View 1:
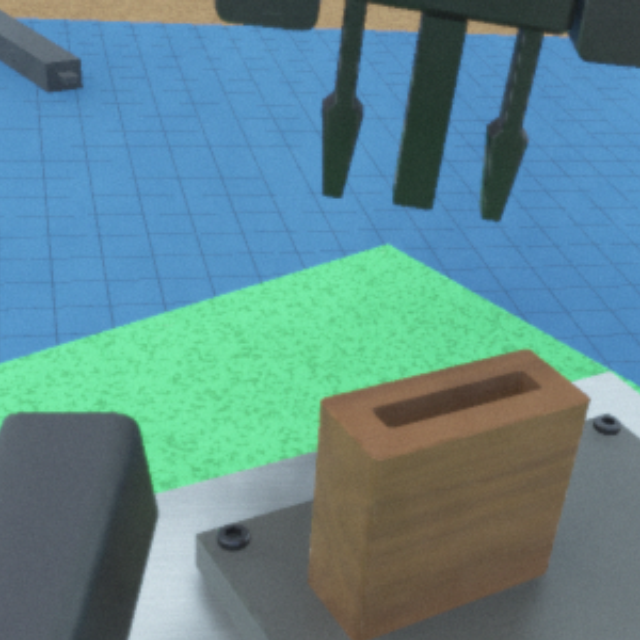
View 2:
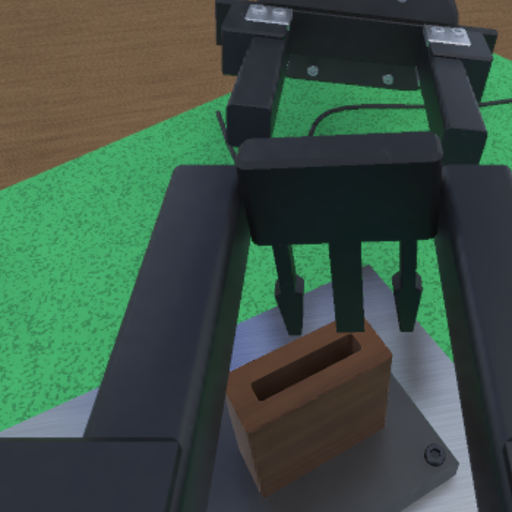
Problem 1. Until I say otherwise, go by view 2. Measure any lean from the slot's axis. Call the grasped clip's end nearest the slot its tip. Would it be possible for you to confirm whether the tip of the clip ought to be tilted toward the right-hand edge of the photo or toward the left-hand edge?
It ought to be tilted toward the left-hand edge.

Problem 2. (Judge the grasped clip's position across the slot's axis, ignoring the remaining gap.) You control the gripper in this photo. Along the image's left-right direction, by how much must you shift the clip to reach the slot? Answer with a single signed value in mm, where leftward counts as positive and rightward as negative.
+10.8 mm

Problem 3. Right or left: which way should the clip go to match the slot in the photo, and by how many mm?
Left, 10.8 mm

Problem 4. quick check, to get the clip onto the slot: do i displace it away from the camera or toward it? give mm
away from the camera, 8.6 mm

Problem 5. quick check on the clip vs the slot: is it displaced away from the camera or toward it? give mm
toward the camera, 8.6 mm

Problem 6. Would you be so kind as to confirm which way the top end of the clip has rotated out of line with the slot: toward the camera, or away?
Away

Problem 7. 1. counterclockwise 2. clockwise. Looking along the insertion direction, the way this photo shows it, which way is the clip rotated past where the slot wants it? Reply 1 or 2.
2

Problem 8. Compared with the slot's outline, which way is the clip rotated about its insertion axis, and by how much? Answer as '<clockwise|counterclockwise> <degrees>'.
clockwise 31
